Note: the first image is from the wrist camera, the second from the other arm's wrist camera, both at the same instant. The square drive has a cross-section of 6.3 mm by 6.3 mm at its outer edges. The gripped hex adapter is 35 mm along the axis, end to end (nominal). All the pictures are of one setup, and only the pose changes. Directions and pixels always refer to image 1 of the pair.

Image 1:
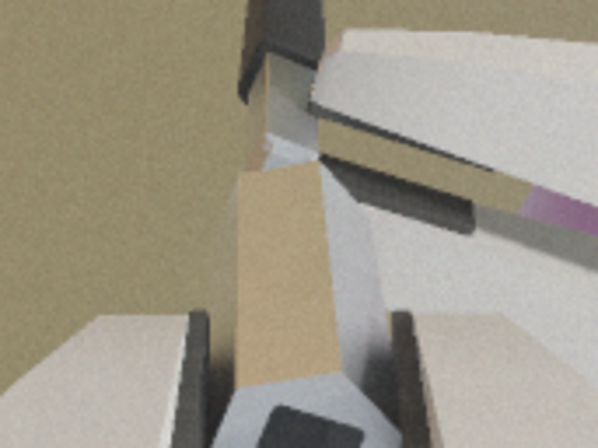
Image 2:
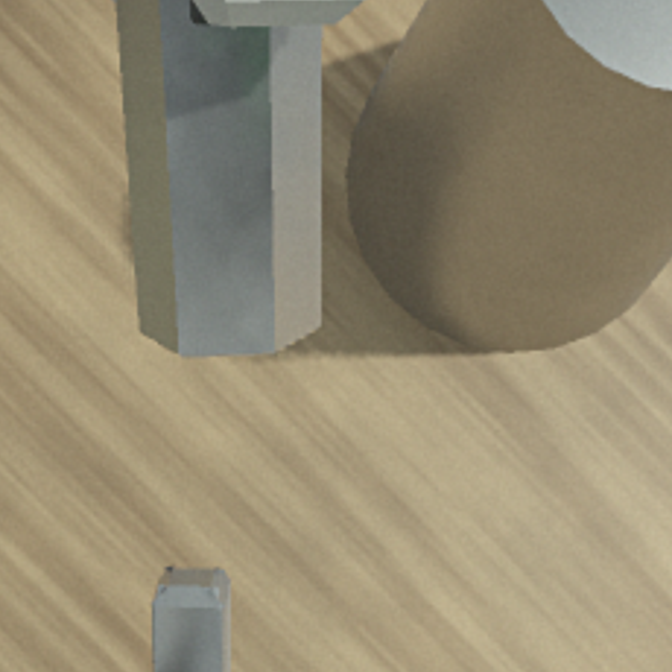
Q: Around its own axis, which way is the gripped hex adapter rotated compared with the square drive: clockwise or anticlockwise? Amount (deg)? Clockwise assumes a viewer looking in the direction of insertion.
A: Anticlockwise, 3°

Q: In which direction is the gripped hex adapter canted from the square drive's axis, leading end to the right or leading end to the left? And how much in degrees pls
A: Left, 2°

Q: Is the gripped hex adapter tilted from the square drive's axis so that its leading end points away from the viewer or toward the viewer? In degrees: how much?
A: Toward, 3°

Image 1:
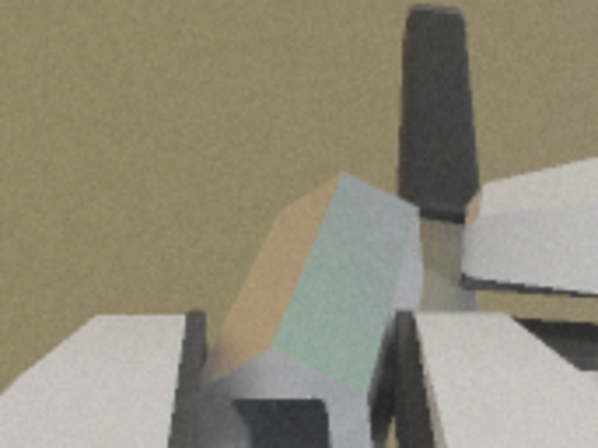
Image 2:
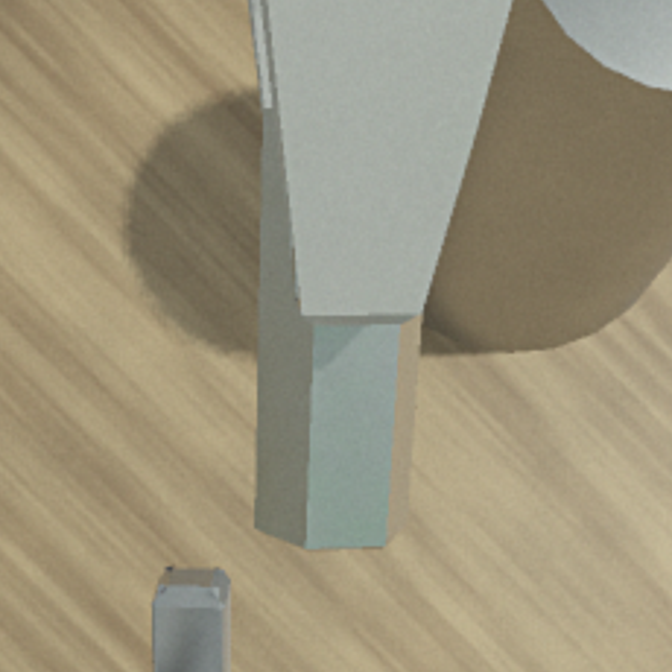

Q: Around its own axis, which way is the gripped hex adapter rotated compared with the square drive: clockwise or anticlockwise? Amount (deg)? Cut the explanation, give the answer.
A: Anticlockwise, 13°

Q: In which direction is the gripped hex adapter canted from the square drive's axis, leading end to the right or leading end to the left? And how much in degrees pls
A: Right, 5°

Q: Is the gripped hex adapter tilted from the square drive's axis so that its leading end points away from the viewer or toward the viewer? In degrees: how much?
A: Away, 1°

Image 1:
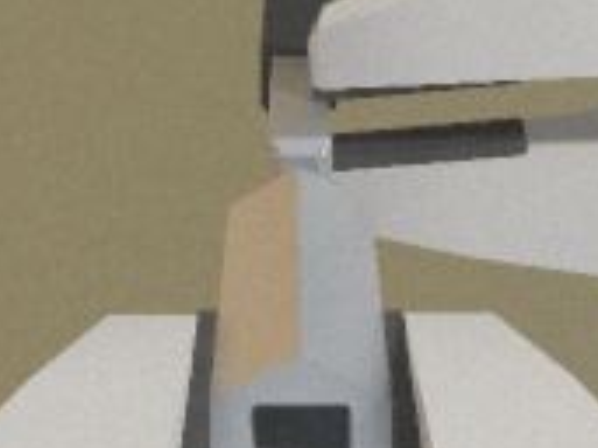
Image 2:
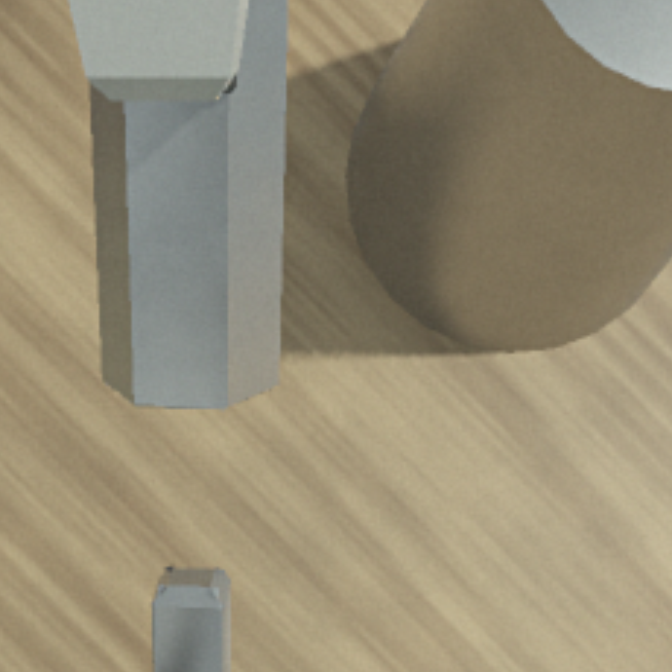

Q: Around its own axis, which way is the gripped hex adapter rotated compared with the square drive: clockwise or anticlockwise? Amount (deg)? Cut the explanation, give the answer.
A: 0°

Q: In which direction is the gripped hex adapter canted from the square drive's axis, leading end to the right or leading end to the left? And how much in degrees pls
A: 0°

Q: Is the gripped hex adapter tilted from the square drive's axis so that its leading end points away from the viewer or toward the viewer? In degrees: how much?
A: 0°

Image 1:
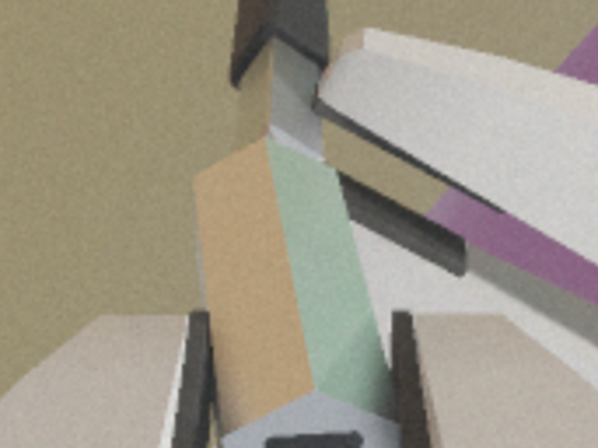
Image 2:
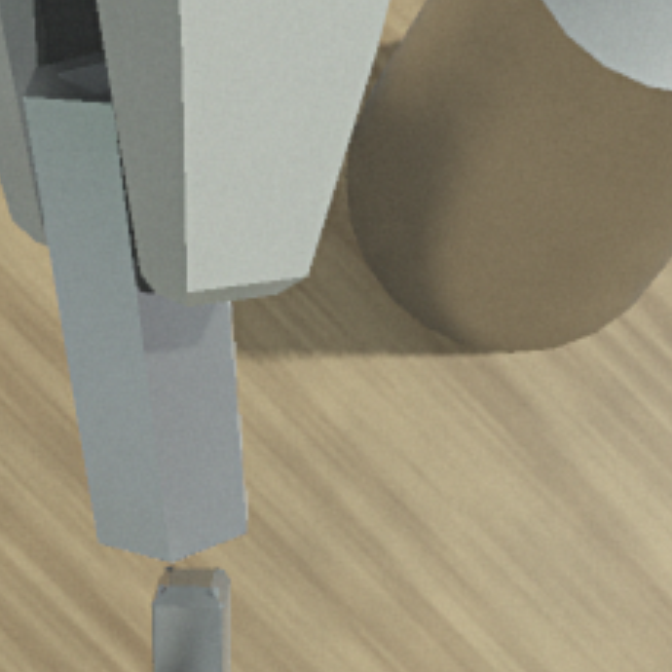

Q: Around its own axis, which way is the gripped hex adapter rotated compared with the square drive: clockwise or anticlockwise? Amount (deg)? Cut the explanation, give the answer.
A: Anticlockwise, 35°

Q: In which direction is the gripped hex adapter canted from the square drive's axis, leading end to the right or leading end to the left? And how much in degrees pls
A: Left, 7°

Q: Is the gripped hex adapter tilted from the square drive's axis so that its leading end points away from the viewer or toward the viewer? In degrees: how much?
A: Toward, 9°

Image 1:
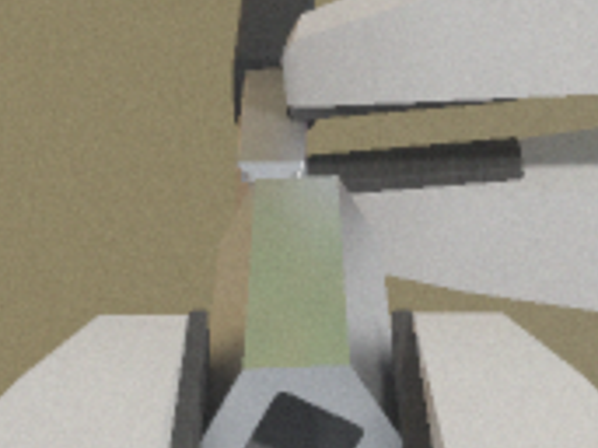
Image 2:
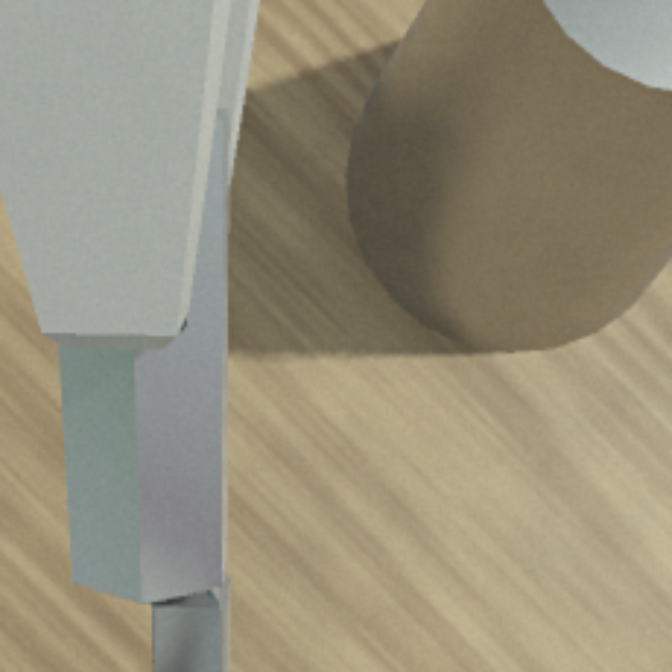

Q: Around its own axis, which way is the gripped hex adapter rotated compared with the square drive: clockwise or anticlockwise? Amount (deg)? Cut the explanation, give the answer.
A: Clockwise, 28°

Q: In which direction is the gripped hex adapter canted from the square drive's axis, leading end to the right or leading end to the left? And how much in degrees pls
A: 0°

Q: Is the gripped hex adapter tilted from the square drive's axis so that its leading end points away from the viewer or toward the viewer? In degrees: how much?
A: 0°
